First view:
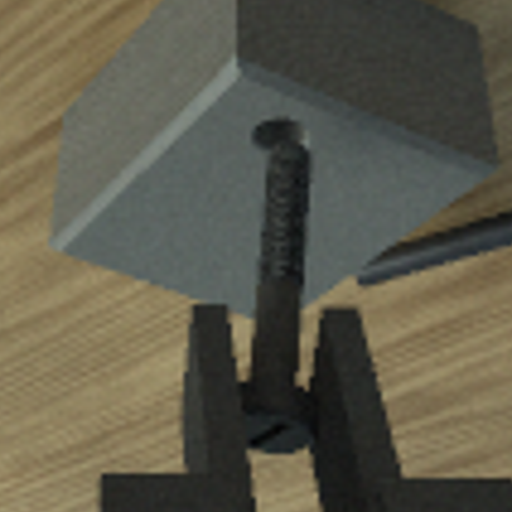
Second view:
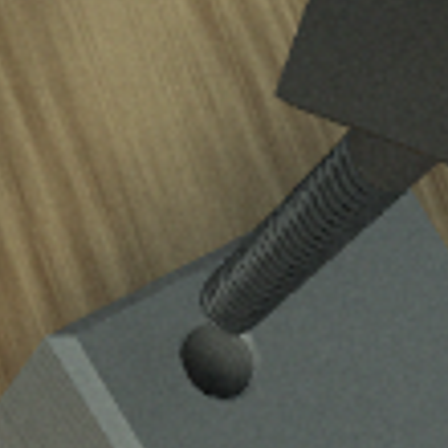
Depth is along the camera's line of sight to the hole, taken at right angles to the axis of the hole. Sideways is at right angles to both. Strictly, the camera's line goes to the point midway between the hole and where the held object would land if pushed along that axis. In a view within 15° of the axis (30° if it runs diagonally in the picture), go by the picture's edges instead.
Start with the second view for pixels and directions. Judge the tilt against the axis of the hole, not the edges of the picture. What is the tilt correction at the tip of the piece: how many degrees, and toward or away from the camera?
5° toward the camera
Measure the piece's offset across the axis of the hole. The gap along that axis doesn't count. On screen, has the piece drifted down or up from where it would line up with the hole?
Up
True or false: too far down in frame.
False
